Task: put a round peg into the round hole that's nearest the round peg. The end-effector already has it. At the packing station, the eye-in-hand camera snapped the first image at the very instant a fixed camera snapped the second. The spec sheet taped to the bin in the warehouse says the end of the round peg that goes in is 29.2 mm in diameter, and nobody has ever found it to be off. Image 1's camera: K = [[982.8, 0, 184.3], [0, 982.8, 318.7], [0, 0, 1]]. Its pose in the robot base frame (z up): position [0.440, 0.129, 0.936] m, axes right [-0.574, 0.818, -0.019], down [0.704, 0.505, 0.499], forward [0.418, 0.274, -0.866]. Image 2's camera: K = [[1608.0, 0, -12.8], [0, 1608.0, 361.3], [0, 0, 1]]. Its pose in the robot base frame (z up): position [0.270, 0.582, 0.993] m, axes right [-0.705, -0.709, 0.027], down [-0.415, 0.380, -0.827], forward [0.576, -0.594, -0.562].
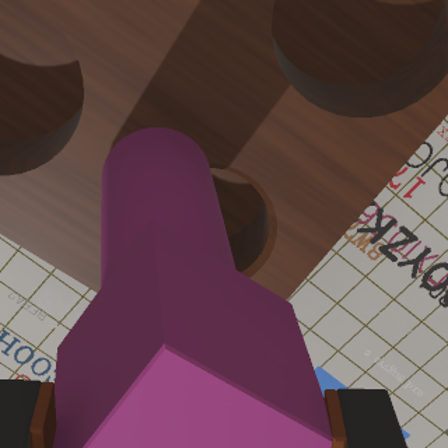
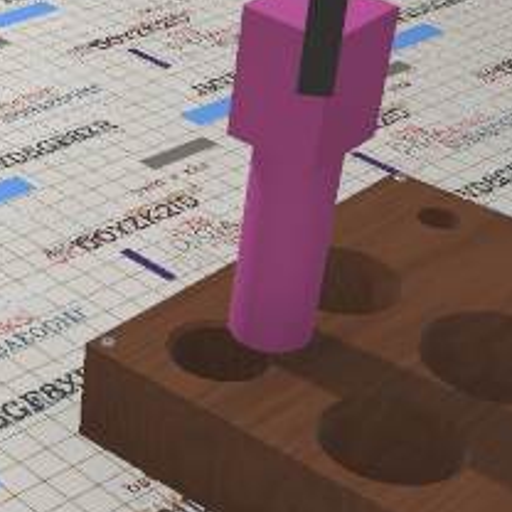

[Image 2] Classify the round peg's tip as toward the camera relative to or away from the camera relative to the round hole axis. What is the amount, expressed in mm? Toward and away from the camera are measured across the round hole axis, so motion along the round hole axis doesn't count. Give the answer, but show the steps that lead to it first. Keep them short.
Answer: Image 2: tip at (270, 326), round hole at (221, 349)
Image 1: tip at (156, 180), round hole at (207, 229)
Let g be the gap along the axis, d the offset away from image 2's camera, and s the offset to the right in image 2
s ≈ 15.3 mm
In image 2 it looks 10.2 mm out along the axis: 0.84 g + 0.55 d - 0.01 s = 10.2
In image 1 it looks -13.5 mm across the axis (right is positive): -1.0 d + 0.05 s = -13.5
Solving: g = 3.0 mm, d = 14.3 mm
So: away, 14.3 mm

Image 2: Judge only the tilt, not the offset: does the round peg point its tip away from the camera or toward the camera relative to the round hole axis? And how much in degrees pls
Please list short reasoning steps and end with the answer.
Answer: Tip at (270, 326)
50 mm back along its center line: (289, 206)
If it were straight, that would be at (289, 199)
The difference has a component of 6.4 px toward the camera
At about 1.42 px/mm, that's 6.4 / 1.42 = 4.5 mm
Its back end leans asin(4.5 / 50) = 5° that way, so its tip points away from the camera
So: away, 5 degrees
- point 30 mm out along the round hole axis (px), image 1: (207, 280)
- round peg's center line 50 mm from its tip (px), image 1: (166, 264)
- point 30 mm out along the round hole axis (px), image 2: (231, 275)
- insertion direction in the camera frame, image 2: [-0.03, 0.83, 0.56]
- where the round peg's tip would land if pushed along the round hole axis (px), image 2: (269, 333)
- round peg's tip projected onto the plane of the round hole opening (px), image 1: (156, 175)
